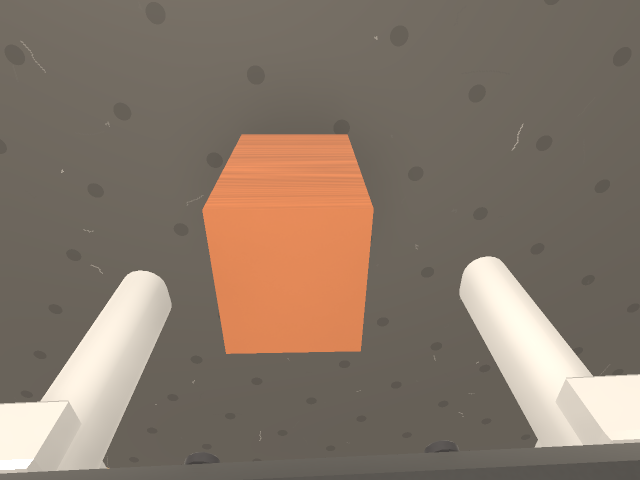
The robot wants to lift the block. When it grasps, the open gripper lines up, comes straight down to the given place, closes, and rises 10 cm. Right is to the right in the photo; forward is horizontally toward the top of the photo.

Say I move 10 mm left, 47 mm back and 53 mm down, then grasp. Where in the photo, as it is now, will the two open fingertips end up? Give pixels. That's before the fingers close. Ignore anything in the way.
(201, 300) and (385, 293)

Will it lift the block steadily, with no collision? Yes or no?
No
